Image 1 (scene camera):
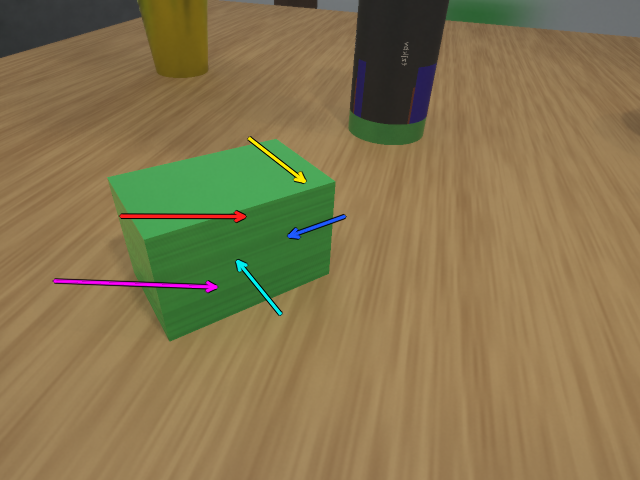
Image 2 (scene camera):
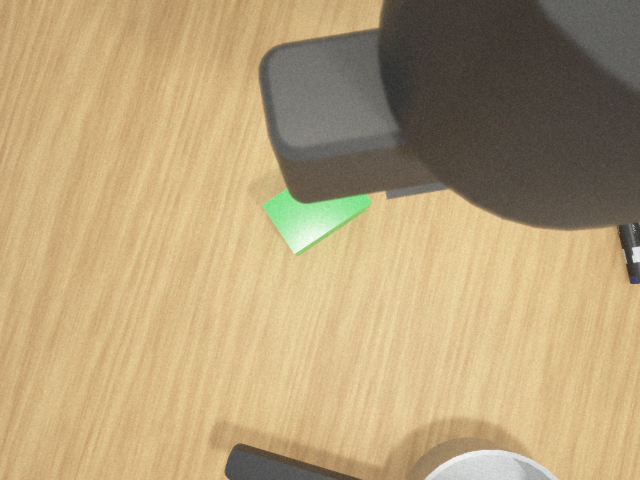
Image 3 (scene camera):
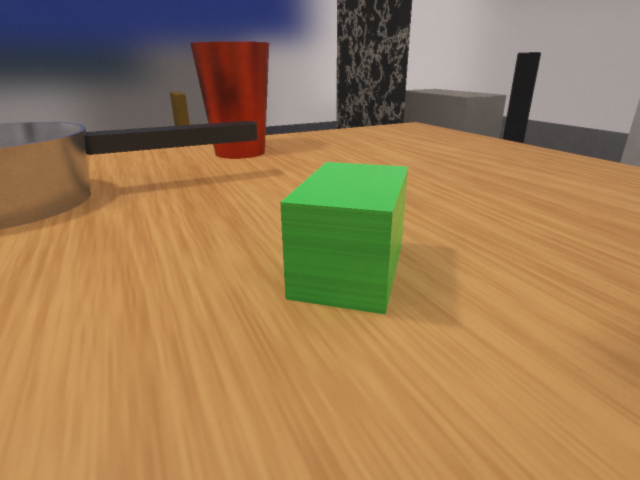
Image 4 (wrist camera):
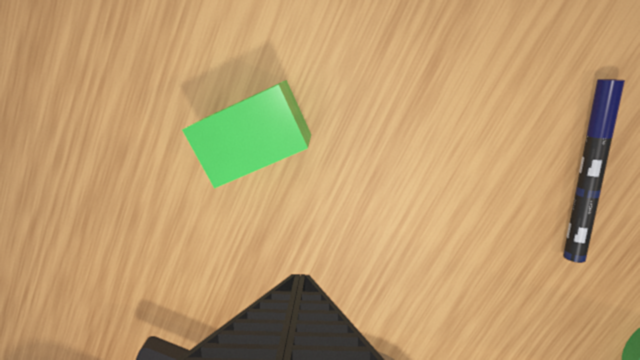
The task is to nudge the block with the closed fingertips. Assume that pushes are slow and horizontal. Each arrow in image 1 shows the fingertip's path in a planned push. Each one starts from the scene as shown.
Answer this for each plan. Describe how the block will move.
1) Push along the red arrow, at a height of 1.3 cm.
It slides, and turns clockwise by about 20° (seen from above).
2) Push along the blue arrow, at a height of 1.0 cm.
It slides along with almost no turn.
